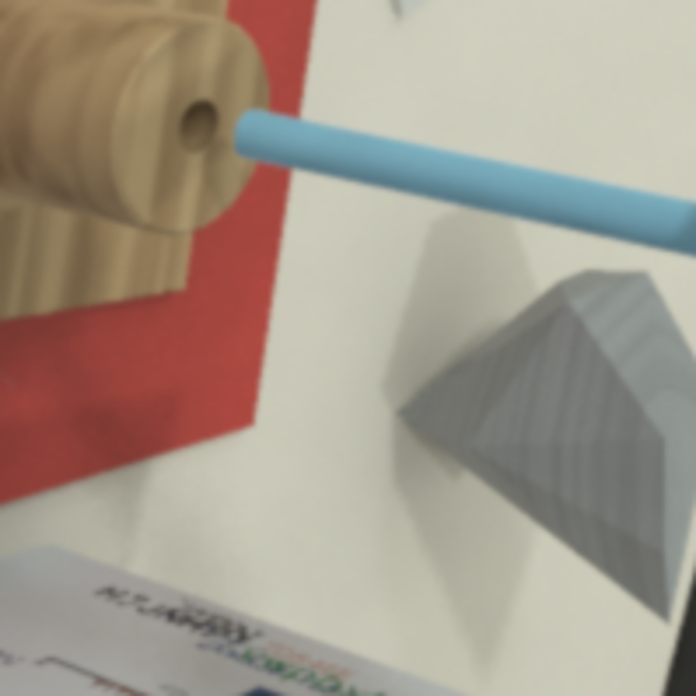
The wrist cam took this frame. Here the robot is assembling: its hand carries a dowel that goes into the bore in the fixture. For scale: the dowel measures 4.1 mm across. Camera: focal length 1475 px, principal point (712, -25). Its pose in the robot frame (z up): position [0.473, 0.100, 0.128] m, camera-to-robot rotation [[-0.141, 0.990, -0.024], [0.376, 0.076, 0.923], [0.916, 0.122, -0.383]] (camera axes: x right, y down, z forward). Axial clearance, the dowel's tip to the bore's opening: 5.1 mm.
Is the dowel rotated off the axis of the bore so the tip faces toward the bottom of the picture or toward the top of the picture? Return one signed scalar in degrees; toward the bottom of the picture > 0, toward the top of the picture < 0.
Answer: 0

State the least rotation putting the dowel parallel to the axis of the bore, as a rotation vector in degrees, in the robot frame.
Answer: [4, -1, 0]

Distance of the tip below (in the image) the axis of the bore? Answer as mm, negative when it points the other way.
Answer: -0.2

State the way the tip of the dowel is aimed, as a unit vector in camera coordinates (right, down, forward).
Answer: [-0.94, -0.14, 0.32]

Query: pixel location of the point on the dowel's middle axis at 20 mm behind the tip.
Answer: (462, 179)

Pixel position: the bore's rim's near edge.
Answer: (180, 122)

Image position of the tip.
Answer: (249, 133)

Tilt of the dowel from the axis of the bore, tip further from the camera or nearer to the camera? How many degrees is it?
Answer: 4° nearer

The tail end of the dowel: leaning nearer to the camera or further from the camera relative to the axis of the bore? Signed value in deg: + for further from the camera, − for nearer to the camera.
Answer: 4

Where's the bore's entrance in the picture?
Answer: (199, 126)

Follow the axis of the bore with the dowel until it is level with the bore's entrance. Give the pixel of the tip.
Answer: (200, 123)

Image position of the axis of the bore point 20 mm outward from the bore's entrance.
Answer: (397, 167)

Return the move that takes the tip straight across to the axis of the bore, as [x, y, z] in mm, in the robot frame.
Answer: [0.2, -0.1, 0.0]

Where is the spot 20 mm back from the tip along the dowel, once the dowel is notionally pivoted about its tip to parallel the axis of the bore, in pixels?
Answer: (454, 175)

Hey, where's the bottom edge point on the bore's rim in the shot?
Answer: (192, 153)

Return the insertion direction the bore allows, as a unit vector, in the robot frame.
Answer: [0.00, 0.00, -1.00]
